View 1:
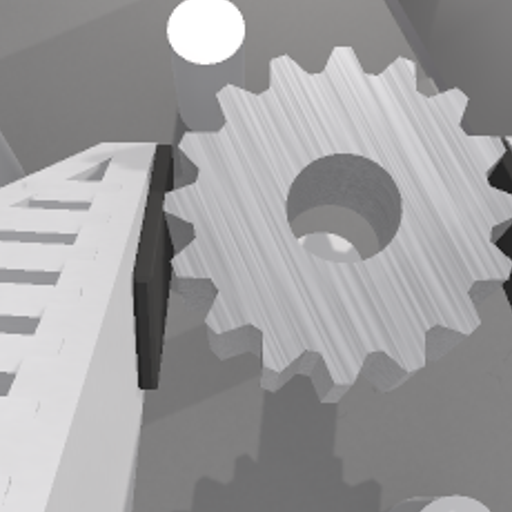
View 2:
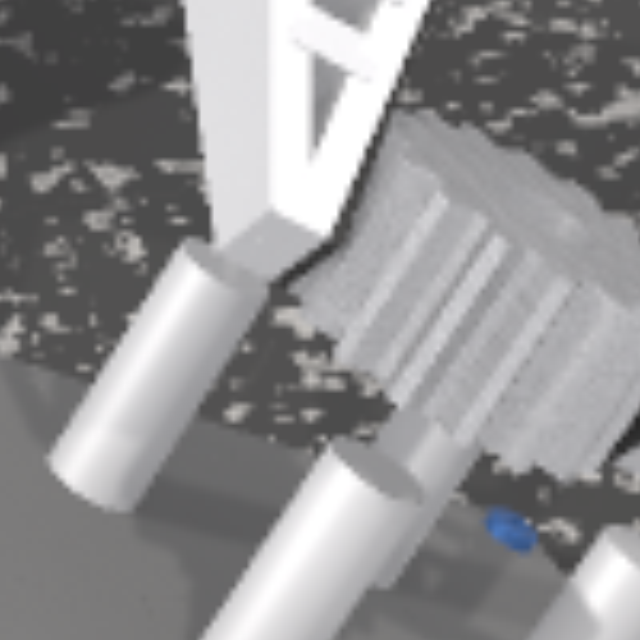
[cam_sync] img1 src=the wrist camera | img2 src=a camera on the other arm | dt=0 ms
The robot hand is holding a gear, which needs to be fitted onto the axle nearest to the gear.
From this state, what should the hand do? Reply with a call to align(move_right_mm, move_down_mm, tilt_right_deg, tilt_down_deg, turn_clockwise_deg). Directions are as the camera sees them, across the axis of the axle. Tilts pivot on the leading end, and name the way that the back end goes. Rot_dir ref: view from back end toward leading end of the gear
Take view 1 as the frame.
align(-0.1, -0.2, 0, 0, 0)
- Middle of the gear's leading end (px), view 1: (330, 251)
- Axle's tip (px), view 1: (321, 273)
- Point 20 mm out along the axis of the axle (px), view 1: (337, 222)
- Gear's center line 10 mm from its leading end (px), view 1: (339, 224)
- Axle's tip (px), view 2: (378, 470)
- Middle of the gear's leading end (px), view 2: (442, 369)
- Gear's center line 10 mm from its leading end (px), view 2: (509, 267)
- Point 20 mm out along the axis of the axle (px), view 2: (511, 268)
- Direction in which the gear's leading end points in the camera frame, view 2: [-0.50, 0.79, 0.35]
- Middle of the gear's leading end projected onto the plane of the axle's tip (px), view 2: (376, 468)
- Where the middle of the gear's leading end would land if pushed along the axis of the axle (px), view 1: (322, 274)
